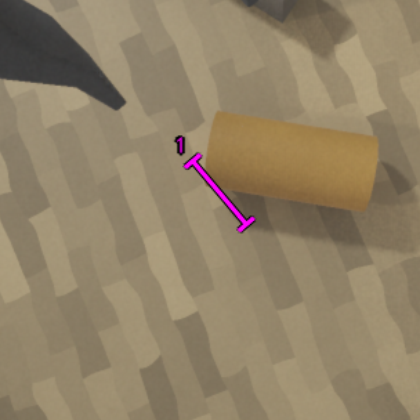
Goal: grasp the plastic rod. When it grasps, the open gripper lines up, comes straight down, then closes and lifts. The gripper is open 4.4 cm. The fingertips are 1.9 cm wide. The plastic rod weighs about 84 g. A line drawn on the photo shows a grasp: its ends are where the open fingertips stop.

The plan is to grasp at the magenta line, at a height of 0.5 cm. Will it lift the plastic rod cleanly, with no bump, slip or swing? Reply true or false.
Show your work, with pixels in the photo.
Open fingertips: (192, 161) and (246, 224)
Way in: clear.
The fingers overlap it by 3.3 cm from their tips.
They meet a corner or a slope.
That's too steep for friction to hold.
Answer: false
